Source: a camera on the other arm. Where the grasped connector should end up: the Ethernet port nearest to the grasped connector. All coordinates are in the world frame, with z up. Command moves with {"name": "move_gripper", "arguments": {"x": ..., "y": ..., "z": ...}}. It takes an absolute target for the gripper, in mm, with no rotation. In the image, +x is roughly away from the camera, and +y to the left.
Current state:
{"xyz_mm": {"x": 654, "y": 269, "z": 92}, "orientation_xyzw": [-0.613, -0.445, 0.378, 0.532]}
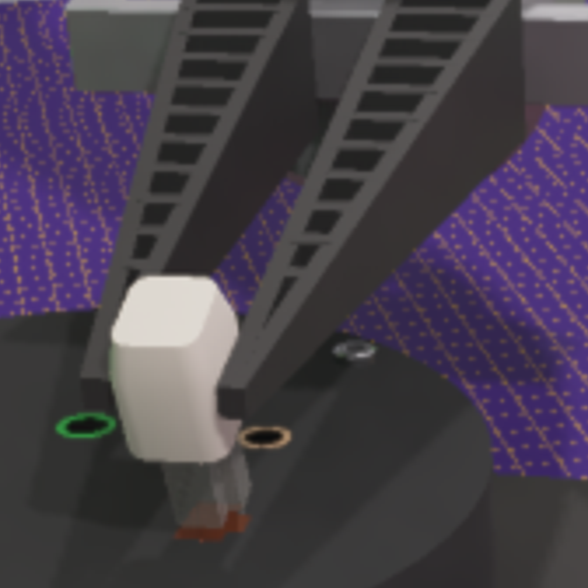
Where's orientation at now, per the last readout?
[-0.613, -0.445, 0.378, 0.532]

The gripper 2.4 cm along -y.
{"name": "move_gripper", "arguments": {"x": 654, "y": 245, "z": 92}}

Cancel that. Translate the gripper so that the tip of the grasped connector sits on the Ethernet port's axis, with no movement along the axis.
{"name": "move_gripper", "arguments": {"x": 653, "y": 269, "z": 92}}
